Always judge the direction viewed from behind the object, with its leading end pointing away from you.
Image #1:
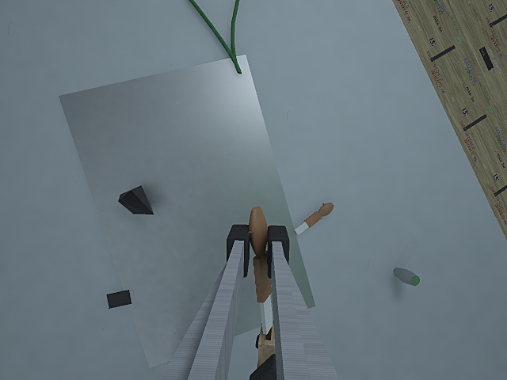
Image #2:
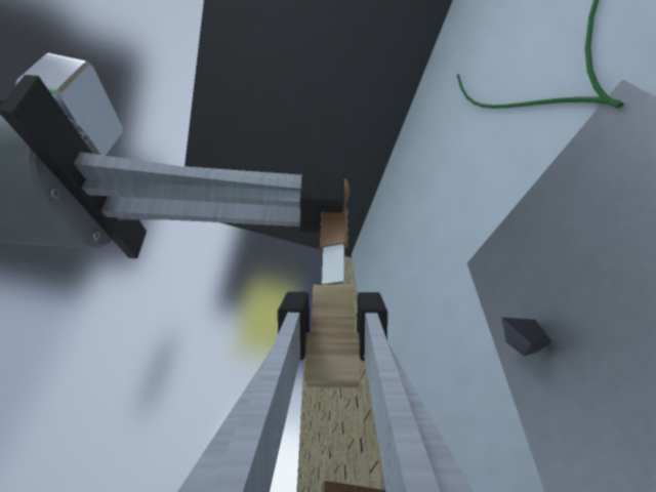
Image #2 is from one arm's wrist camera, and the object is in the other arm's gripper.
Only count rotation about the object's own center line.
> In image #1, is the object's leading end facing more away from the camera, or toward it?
away
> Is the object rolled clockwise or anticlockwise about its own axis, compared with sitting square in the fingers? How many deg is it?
clockwise, 23°
